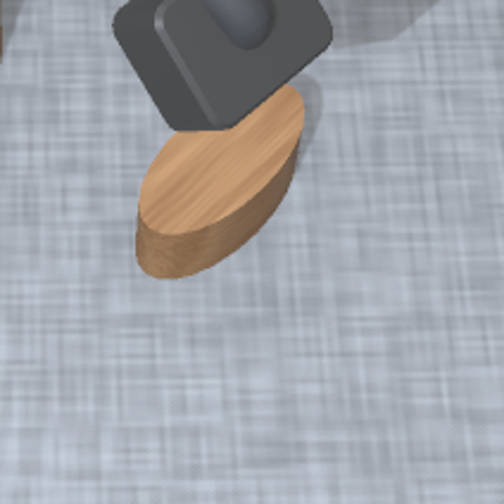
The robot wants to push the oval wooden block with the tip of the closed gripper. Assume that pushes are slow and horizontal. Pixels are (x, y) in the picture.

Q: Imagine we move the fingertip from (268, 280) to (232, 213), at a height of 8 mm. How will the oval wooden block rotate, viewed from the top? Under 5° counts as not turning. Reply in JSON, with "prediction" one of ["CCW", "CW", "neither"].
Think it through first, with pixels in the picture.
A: In the picture, it goes mostly up.
The center of mass is at (219, 180). Projected to the push's height, it's at (218, 191).
The push's line passes through the center of mass.
Pushing up, through the center of mass, slides it with almost no turn.
Answer: {"prediction": "neither"}
